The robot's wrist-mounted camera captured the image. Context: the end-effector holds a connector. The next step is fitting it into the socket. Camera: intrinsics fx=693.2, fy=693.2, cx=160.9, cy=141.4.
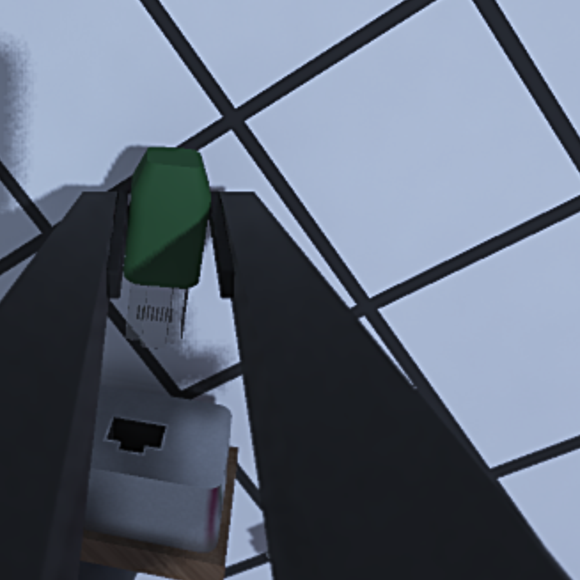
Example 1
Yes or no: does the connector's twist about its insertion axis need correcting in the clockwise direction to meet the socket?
Yes

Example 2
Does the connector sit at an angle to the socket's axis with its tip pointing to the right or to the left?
left

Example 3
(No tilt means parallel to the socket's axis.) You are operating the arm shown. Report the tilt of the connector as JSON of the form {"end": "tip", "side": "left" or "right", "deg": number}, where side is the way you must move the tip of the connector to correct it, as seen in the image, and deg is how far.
{"end": "tip", "side": "right", "deg": 4}

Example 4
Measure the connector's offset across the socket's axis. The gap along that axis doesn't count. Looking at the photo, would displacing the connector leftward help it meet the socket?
Yes

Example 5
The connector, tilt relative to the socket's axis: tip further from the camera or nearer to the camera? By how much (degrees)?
further, 1°

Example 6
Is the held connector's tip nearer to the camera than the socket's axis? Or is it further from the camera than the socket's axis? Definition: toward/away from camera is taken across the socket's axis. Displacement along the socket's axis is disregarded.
further

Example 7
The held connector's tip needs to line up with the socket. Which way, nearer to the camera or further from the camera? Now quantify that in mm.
nearer, 2.5 mm

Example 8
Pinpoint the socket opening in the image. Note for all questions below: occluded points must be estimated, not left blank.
(136, 432)

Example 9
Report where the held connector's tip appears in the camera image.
(153, 332)

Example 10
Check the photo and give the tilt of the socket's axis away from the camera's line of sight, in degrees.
48°

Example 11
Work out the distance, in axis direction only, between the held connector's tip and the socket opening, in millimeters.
24.0 mm

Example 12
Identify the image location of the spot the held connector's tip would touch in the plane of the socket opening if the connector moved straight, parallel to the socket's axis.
(149, 424)
